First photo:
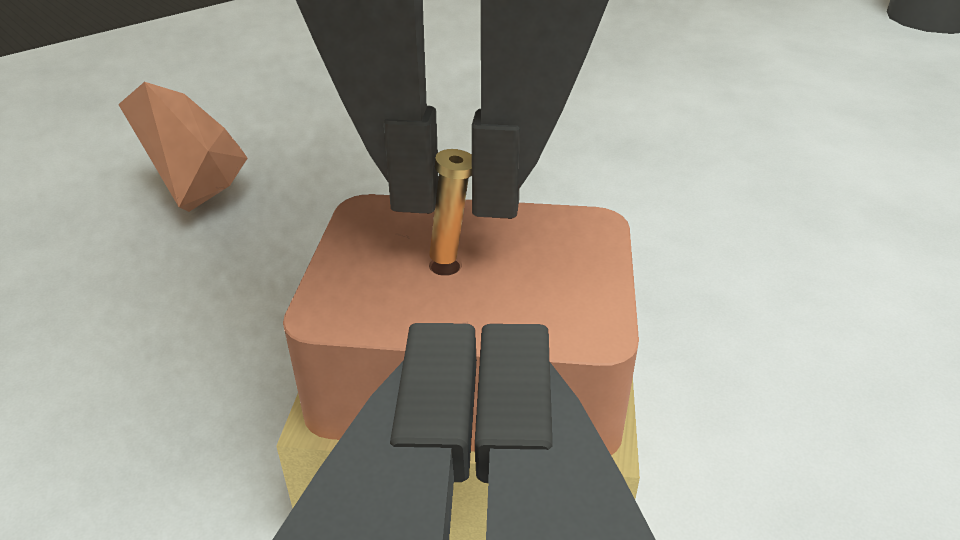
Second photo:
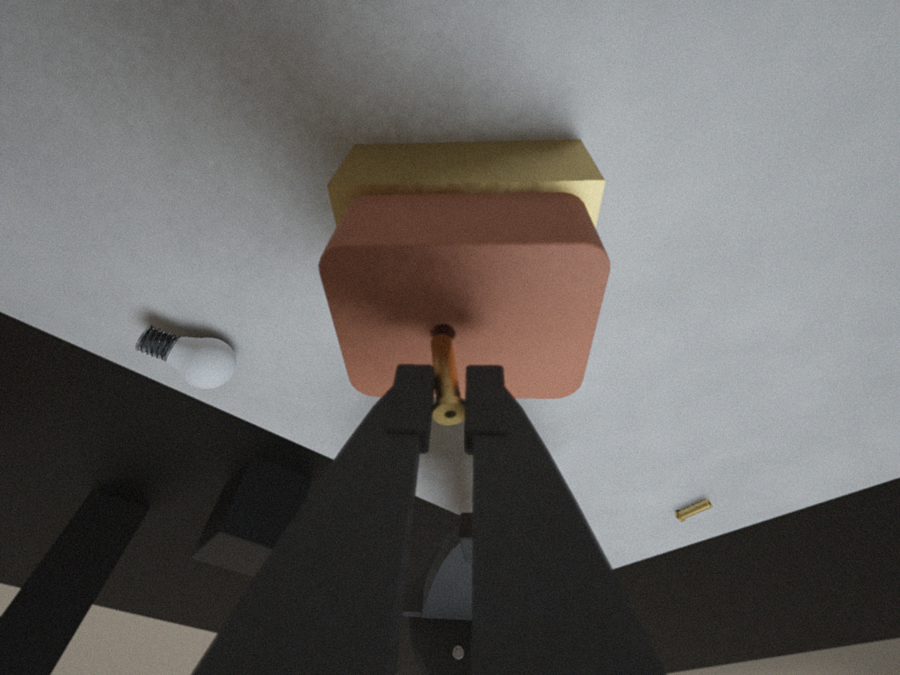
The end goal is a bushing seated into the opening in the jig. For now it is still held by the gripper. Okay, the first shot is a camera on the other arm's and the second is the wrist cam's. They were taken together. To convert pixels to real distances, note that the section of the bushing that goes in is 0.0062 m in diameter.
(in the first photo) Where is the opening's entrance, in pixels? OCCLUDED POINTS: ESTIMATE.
x=445, y=265
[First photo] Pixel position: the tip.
x=443, y=255
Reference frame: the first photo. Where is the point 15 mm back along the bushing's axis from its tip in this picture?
x=450, y=200
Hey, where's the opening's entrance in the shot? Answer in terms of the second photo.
x=443, y=333
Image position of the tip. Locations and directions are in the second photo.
x=441, y=342
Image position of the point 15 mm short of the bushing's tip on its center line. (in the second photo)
x=446, y=382
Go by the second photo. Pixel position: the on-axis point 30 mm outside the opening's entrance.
x=436, y=419
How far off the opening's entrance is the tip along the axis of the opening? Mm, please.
3.2 mm
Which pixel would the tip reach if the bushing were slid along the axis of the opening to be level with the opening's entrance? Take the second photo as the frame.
x=442, y=335
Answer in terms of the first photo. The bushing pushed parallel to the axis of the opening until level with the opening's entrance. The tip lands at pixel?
x=443, y=266
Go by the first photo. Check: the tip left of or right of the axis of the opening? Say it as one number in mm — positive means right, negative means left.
-0.5
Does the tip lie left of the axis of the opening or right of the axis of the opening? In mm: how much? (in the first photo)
0.5 mm left
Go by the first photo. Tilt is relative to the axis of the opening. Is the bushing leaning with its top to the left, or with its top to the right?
Top to the right
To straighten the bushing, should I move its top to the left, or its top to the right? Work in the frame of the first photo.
Top to the left
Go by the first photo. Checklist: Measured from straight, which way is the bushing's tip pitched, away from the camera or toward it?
The tip is pitched 2.1° away from the camera.
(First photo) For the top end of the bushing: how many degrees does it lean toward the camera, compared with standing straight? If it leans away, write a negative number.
+2.1°
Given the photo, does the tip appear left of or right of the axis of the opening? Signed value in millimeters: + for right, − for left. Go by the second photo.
-0.3
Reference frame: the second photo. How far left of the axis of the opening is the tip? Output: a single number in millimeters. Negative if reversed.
0.3
